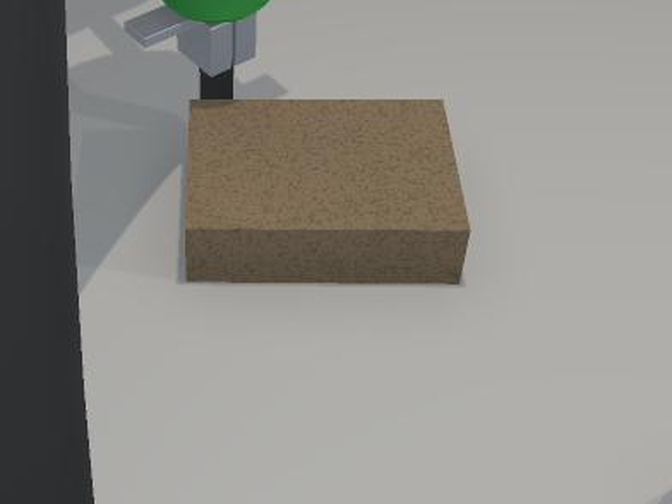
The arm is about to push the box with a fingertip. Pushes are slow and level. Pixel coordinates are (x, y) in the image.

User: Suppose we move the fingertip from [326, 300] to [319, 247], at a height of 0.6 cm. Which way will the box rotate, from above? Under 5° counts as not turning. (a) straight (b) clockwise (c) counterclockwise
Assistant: a

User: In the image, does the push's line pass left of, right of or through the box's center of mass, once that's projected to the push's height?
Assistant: Through it

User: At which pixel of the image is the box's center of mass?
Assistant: [318, 187]
